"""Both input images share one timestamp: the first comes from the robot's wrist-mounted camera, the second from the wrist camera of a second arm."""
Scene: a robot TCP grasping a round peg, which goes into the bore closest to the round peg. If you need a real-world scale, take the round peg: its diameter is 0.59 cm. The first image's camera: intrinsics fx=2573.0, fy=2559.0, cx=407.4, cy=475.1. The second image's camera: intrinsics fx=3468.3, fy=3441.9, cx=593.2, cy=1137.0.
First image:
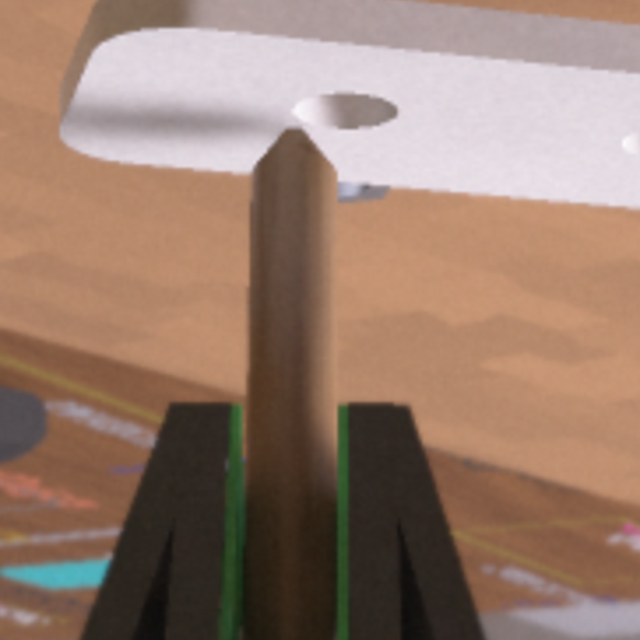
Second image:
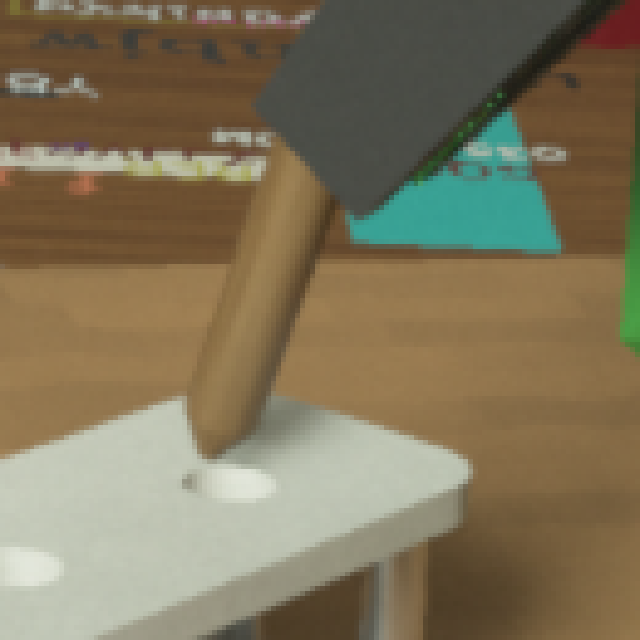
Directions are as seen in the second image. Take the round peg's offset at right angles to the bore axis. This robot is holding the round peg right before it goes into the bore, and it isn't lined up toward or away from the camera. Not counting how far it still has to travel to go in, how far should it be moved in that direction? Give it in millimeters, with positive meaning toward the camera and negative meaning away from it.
+5 mm
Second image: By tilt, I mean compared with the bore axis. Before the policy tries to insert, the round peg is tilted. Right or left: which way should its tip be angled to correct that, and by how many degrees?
Right, 15.5 degrees
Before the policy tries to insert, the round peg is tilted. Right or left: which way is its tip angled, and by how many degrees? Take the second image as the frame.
Left, 15.5 degrees
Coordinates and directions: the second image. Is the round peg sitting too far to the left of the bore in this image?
Yes
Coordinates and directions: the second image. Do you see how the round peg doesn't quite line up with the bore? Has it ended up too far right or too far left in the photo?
It's ended up too far left.
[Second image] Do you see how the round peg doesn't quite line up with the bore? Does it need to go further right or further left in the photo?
It needs to go further right.
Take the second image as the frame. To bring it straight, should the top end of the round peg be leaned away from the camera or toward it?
Lean it 7.8 degrees away from the camera.
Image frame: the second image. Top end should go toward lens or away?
away
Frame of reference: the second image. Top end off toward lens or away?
toward
